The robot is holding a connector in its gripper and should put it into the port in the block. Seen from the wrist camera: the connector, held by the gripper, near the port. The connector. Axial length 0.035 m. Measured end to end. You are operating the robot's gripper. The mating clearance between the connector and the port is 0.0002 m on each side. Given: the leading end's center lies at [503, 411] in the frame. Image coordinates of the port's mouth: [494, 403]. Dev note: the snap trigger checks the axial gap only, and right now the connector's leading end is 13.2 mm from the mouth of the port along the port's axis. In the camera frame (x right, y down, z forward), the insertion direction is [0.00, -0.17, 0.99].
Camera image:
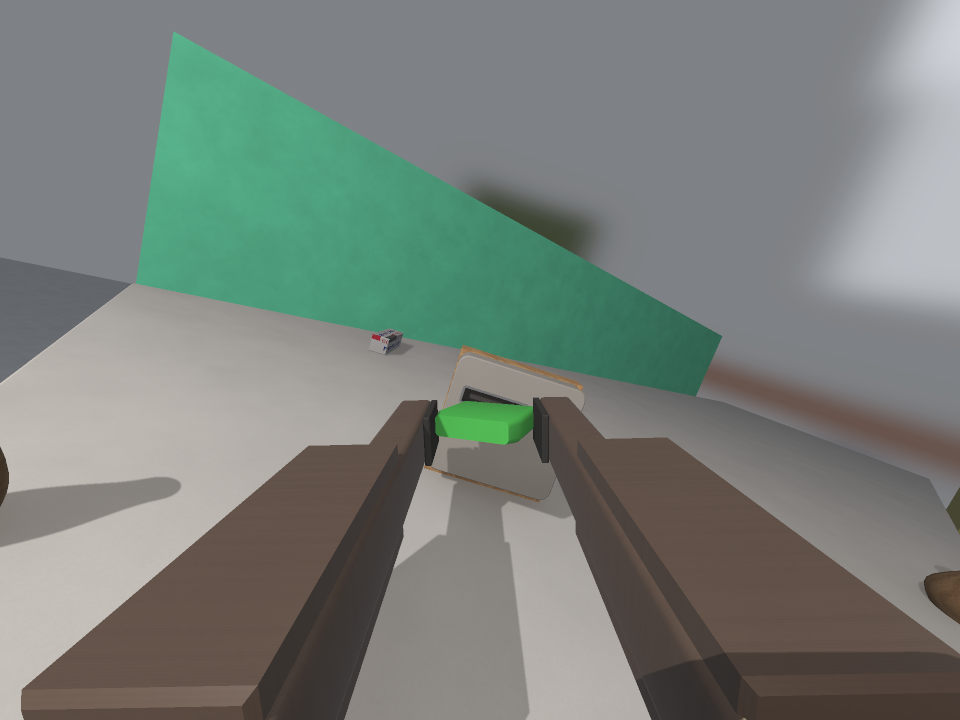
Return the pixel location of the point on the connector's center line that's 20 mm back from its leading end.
[485, 420]
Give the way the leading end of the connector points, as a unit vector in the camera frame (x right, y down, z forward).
[0.41, -0.06, 0.91]
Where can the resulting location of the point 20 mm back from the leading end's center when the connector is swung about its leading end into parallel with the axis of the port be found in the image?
[506, 426]
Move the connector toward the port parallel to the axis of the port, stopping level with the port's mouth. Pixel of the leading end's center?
[501, 402]
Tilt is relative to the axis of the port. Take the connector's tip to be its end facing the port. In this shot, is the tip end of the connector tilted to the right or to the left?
It's tilted to the right.
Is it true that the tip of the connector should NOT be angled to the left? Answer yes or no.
no
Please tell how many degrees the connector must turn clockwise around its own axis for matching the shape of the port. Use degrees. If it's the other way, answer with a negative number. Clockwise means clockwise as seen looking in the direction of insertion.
19
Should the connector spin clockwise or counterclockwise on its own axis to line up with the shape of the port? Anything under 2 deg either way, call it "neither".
Clockwise
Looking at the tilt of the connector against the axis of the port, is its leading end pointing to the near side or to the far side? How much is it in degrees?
10 deg to the far side
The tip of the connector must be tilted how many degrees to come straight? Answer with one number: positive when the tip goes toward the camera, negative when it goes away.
+10°
